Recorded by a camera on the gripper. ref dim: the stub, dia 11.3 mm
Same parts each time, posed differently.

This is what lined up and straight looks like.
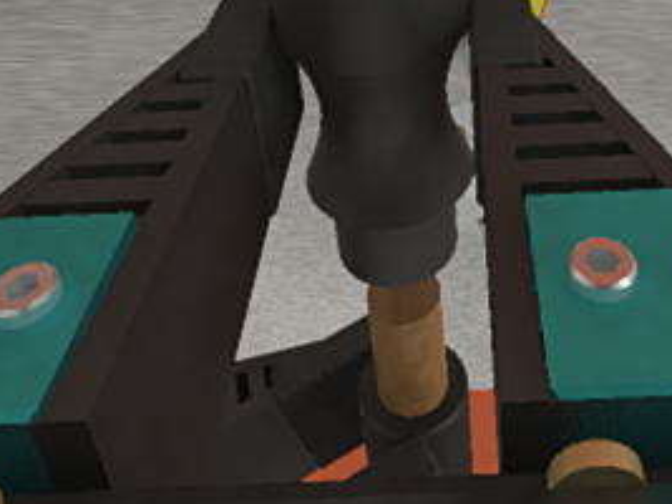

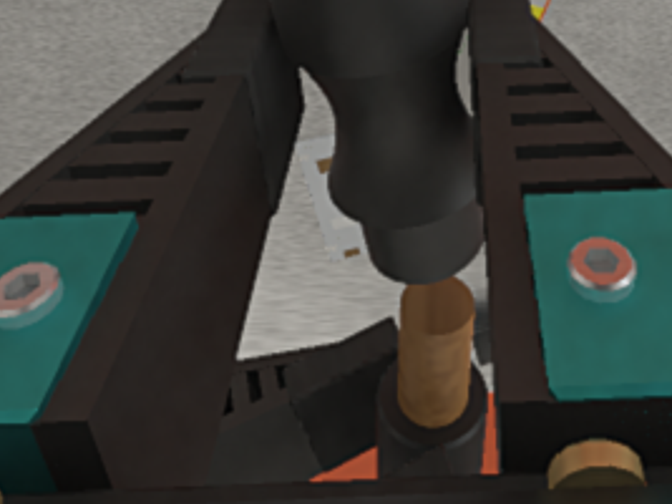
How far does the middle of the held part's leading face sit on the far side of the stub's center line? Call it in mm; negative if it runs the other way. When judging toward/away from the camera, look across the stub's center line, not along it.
1.7
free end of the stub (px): (437,302)

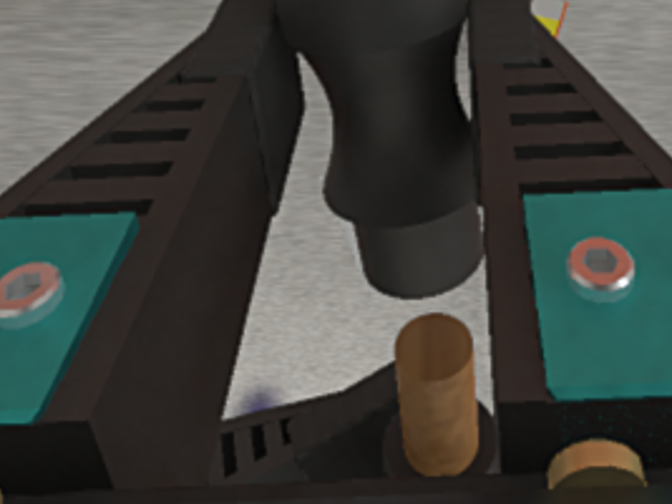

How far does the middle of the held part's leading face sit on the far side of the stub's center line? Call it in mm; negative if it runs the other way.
4.5
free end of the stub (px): (433,345)
